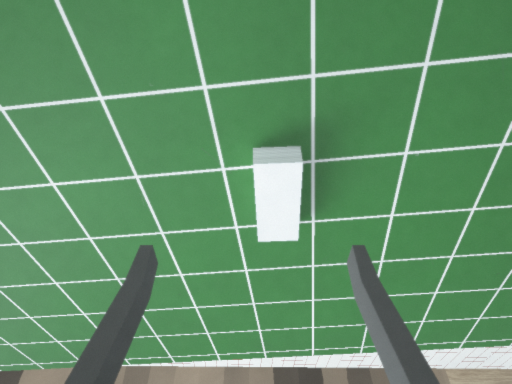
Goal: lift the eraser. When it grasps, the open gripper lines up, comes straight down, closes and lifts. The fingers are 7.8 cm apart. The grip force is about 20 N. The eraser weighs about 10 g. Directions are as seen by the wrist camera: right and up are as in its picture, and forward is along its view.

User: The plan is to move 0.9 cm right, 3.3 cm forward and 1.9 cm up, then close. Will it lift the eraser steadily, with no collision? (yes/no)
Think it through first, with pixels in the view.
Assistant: Open fingertips: (192, 204) and (349, 205)
Their height above the table: 0.5 cm
Way in: clear.
The fingers overlap it by 0.6 cm from their tips.
Width at the pads: 2.0 cm
Once gripped, the pads press on it head-on.
Weight: about 10 g
Center of mass: (277, 197), 0.5 cm horizontally from the middle of where it's gripped
The pads can hold that.
Answer: yes
